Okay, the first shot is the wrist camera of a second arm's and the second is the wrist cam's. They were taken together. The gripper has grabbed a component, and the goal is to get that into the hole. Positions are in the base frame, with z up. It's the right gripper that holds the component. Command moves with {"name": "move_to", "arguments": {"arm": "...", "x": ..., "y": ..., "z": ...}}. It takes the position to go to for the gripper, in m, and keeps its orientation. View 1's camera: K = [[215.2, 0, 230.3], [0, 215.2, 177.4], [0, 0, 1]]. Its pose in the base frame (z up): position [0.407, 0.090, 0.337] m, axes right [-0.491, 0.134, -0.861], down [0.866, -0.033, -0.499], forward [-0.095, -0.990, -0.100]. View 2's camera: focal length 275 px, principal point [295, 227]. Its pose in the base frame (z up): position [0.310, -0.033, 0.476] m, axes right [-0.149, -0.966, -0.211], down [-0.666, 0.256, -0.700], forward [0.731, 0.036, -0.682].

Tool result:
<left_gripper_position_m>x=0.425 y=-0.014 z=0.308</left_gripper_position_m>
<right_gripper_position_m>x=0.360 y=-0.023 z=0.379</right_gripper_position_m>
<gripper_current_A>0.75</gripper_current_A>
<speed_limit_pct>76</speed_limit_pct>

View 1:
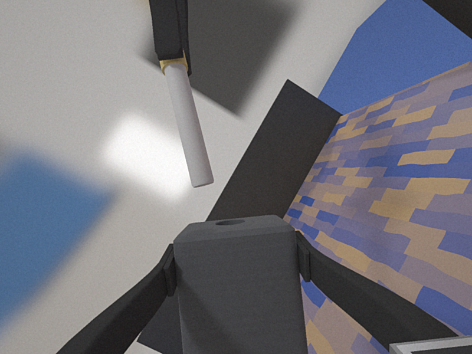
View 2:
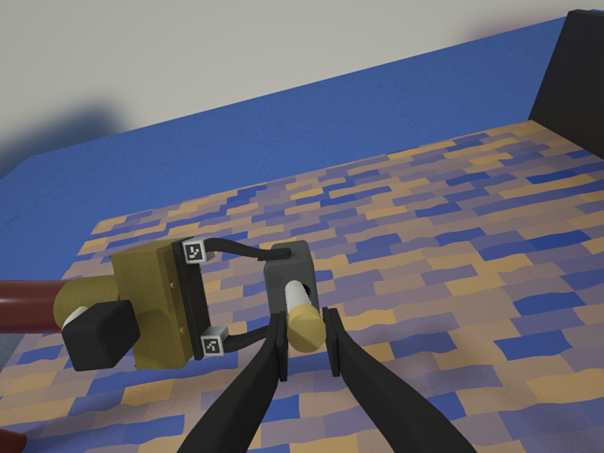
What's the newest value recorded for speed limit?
76%
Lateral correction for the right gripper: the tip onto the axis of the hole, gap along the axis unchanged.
{"name": "move_to", "arguments": {"arm": "right", "x": 0.353, "y": -0.024, "z": 0.370}}
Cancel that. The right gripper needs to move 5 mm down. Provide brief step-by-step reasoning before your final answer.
Now at x=0.360 y=-0.023 z=0.379
Move by x=0.000 y=0.000 z=-0.005
x: 0.360 + 0.000 = 0.360
y: -0.023 + 0.000 = -0.023
z: 0.379 - 0.005 = 0.374
Answer: {"name": "move_to", "arguments": {"arm": "right", "x": 0.360, "y": -0.023, "z": 0.374}}
